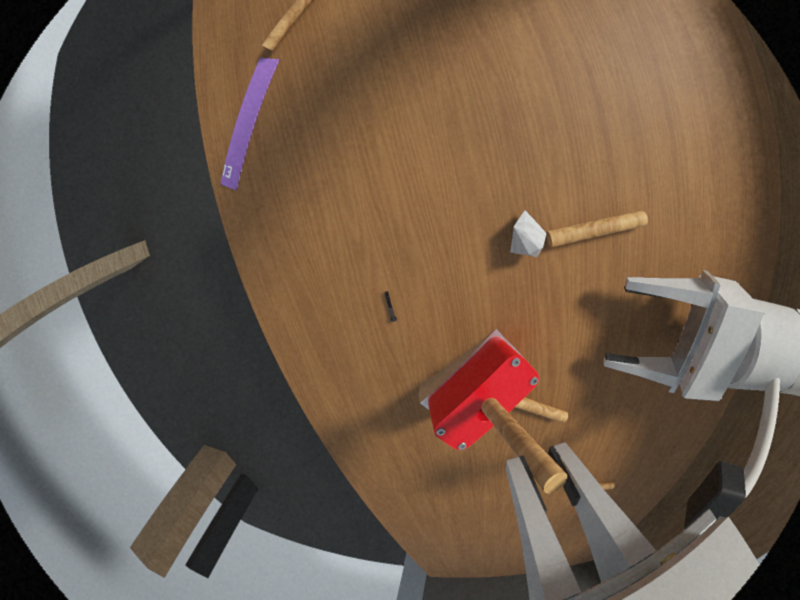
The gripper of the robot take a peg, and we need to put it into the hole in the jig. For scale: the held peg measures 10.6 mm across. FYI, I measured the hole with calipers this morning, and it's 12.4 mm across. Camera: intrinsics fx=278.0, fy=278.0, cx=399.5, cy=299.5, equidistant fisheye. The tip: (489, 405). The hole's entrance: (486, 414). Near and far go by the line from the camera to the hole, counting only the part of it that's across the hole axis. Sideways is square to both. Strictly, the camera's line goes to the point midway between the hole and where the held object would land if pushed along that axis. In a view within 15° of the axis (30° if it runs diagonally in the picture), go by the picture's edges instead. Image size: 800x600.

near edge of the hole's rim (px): (483, 408)
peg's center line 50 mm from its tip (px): (526, 449)
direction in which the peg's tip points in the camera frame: [-0.06, -0.07, 1.00]
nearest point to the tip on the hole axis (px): (490, 421)
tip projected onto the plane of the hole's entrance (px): (485, 399)
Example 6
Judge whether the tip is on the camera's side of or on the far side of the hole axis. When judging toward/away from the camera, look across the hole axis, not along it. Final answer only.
camera's side
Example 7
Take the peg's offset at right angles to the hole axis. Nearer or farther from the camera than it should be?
nearer
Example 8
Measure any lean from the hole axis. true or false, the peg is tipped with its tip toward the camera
false
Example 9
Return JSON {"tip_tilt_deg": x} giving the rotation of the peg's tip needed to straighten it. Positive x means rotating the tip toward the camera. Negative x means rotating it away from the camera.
{"tip_tilt_deg": 5}
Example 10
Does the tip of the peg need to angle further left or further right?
Further right
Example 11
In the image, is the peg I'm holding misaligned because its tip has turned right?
No
